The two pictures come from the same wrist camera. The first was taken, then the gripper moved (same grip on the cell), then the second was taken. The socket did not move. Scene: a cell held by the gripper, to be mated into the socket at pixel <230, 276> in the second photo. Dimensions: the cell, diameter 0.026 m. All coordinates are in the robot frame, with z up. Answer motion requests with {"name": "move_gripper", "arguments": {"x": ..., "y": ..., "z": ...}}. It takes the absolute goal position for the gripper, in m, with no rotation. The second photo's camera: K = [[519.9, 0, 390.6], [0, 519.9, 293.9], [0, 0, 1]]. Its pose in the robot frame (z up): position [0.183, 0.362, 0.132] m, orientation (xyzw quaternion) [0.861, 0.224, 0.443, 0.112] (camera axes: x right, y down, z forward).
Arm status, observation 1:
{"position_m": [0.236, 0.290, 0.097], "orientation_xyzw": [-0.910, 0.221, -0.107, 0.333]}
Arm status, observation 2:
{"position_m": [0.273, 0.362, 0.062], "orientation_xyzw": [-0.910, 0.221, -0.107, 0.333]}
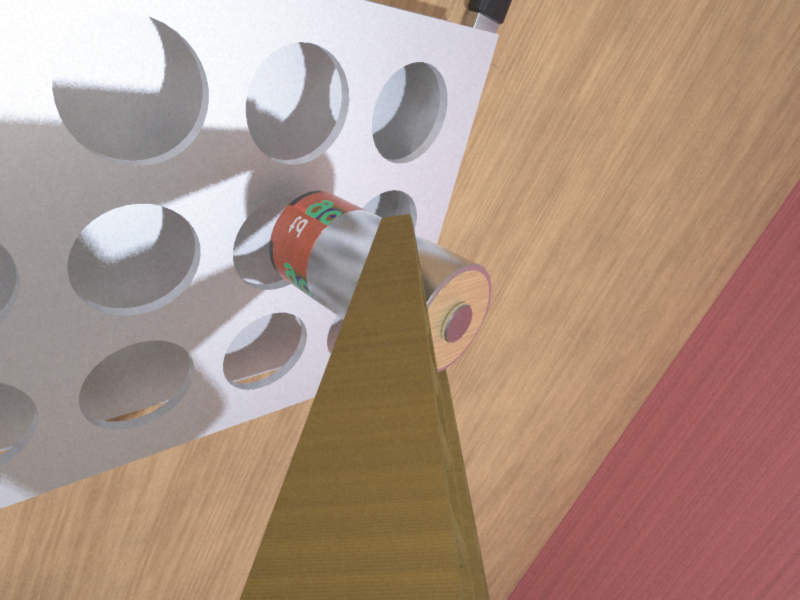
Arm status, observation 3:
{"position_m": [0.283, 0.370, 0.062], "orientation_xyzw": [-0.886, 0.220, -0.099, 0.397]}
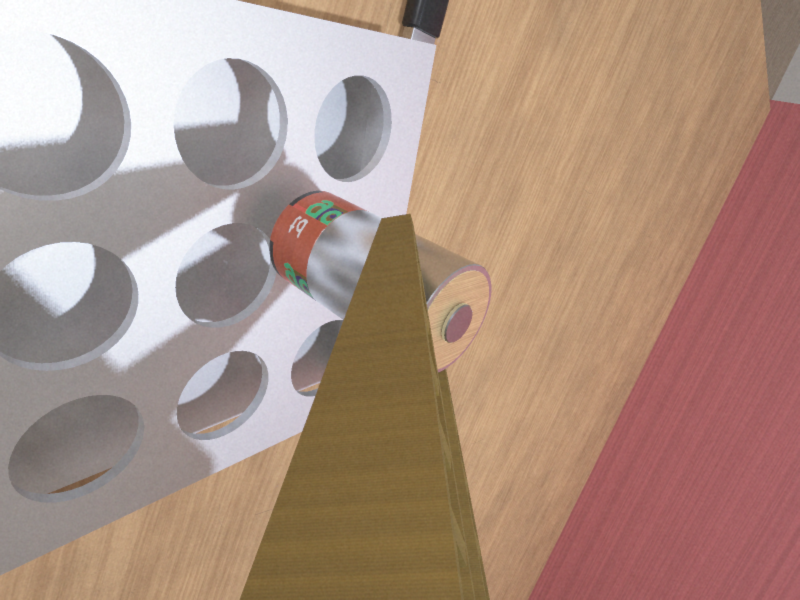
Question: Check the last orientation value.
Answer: [-0.886, 0.220, -0.099, 0.397]
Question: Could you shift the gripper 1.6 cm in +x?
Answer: {"name": "move_gripper", "arguments": {"x": 0.299, "y": 0.370, "z": 0.062}}
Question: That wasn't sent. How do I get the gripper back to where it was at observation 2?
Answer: {"name": "move_gripper", "arguments": {"x": 0.273, "y": 0.362, "z": 0.062}}
